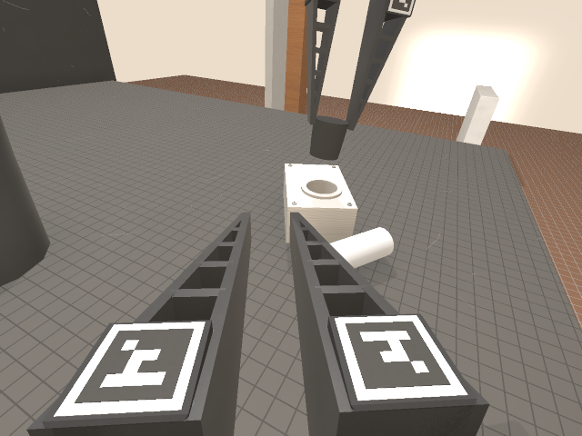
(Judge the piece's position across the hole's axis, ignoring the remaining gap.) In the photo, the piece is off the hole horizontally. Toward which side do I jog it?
The right side
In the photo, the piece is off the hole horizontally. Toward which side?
The left side
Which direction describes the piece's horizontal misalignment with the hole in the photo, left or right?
Left
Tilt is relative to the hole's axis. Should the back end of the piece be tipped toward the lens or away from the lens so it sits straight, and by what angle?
Toward the lens, 5°
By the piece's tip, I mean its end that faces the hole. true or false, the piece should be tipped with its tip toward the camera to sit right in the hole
false
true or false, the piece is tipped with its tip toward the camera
true
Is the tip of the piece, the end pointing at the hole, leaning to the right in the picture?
No
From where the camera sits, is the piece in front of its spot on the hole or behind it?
behind
